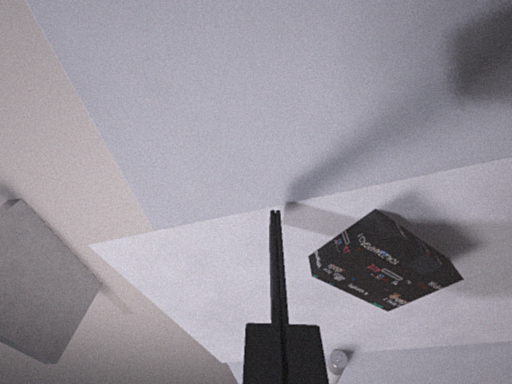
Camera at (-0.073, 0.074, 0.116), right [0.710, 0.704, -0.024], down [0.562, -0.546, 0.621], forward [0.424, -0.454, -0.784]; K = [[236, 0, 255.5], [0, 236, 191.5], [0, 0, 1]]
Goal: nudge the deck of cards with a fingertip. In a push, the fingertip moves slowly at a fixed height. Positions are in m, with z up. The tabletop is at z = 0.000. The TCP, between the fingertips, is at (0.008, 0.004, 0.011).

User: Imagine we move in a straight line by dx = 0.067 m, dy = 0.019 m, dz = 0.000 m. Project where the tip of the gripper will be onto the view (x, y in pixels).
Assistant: (357, 256)

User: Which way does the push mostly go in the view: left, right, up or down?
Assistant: right

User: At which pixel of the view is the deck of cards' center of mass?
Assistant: (382, 267)

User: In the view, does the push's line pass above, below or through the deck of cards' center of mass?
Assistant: Through it

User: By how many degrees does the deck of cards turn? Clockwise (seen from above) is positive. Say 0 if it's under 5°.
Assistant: 0
